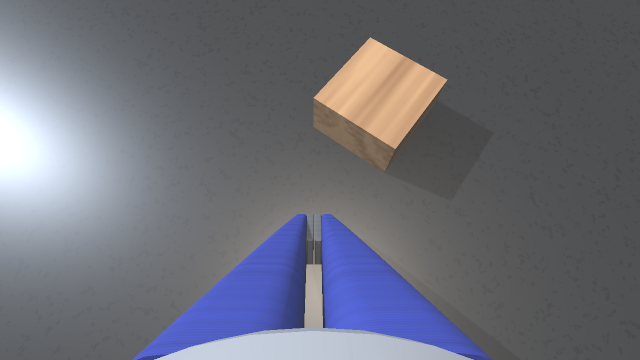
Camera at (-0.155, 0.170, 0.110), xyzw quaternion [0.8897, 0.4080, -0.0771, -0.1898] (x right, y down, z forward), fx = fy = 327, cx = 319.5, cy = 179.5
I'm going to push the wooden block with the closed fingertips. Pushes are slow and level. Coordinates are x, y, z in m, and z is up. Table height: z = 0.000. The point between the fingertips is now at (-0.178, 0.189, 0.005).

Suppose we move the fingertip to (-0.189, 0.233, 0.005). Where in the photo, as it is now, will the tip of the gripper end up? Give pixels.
(382, 130)

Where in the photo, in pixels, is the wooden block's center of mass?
(377, 104)

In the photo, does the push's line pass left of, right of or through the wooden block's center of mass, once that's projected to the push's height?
Right of it

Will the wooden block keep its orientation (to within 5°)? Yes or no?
No
